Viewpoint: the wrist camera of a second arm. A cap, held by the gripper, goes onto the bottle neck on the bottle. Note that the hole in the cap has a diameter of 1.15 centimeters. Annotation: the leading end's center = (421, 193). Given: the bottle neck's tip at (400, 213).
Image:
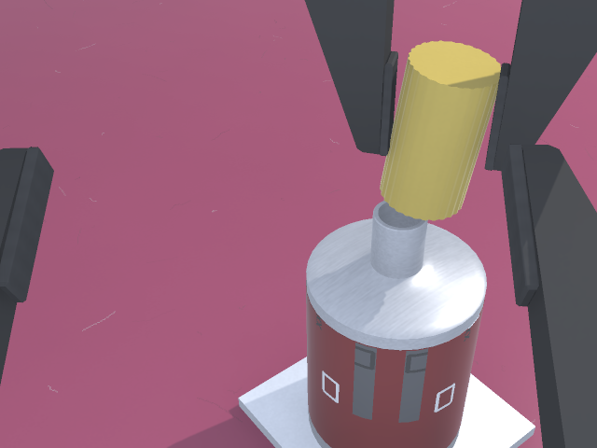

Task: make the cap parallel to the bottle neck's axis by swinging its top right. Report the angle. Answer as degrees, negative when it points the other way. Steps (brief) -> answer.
Leading end at (421, 193)
20 mm back along its center line: (445, 101)
If it were straight, that would be at (431, 99)
The difference has a component of 14.6 px right
At about 5.93 px/mm, that's 14.6 / 5.93 = 2.5 mm
Its top leans asin(2.5 / 20) = 7° that way, so its leading end points left
Final answer: -7

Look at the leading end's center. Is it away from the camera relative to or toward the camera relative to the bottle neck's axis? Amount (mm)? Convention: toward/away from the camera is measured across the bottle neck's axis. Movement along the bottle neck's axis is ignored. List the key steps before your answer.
Leading end at (421, 193), bottle neck at (400, 213)
Gap along the axis ≈ 4.6 mm
Pushed straight on, it lands at (419, 212)
Its miss has a component of 2.5 px away from the camera
Scale that way ≈ 3.19 px/mm
Offset = 2.5 / 3.19 = 0.8 mm
Final answer: away, 0.8 mm
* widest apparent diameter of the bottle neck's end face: 55 px
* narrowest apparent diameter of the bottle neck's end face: 33 px
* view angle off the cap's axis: 54 degrees
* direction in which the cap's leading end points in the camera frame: [-0.10, 0.75, 0.65]
